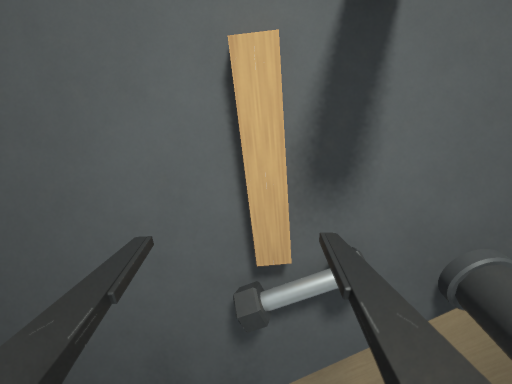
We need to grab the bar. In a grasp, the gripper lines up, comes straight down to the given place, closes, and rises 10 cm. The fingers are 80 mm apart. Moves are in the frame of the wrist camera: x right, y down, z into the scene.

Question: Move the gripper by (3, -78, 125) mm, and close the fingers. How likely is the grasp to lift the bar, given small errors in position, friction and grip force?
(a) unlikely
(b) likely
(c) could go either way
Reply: b

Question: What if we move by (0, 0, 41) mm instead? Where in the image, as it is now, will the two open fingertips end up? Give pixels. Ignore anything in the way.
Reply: (179, 227) and (302, 225)

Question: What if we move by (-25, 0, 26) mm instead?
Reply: (129, 231) and (265, 228)

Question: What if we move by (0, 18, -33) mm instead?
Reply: (112, 310) and (344, 305)

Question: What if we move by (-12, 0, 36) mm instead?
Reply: (158, 228) and (284, 226)

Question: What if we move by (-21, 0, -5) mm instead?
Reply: (102, 242) and (276, 238)

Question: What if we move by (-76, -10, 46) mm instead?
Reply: (70, 212) and (188, 209)

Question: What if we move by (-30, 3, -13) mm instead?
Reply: (69, 252) and (256, 249)

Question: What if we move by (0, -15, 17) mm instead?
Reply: (166, 205) and (311, 202)
